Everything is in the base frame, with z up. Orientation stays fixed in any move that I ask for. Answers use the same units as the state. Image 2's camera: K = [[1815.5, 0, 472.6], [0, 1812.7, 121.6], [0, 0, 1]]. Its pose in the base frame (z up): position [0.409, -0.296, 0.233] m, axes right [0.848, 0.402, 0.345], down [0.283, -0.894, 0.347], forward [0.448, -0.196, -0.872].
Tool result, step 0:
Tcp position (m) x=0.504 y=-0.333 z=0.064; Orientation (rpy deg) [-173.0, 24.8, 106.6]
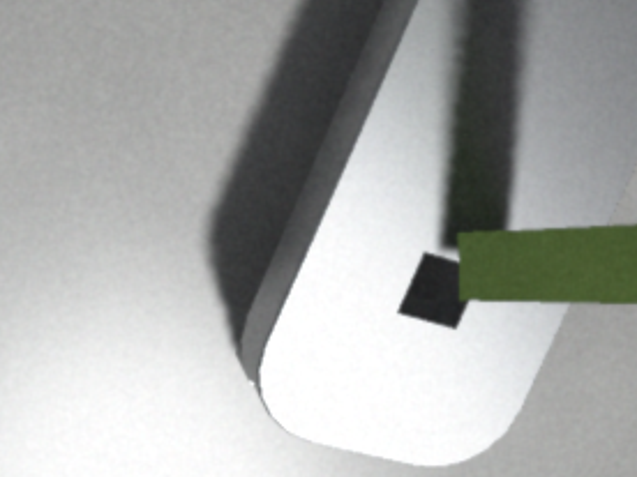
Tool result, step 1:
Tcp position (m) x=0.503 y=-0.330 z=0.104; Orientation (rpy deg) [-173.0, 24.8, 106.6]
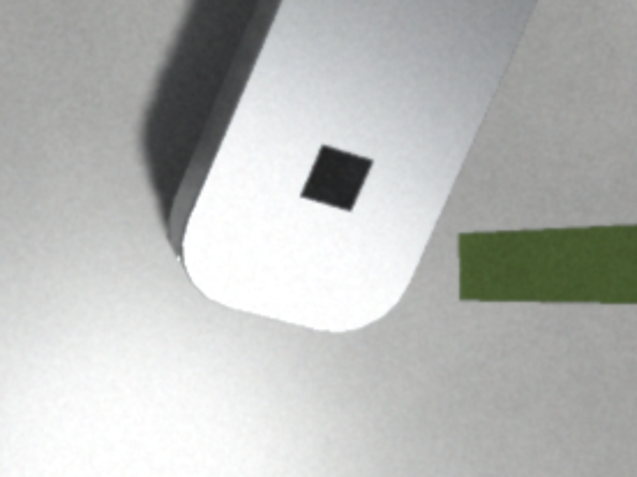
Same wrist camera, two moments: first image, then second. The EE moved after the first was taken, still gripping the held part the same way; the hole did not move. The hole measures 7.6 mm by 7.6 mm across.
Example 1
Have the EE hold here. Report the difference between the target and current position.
x=0.000 y=0.000 z=0.000
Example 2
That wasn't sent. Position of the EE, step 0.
x=0.504 y=-0.333 z=0.064
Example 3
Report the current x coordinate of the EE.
0.503 m
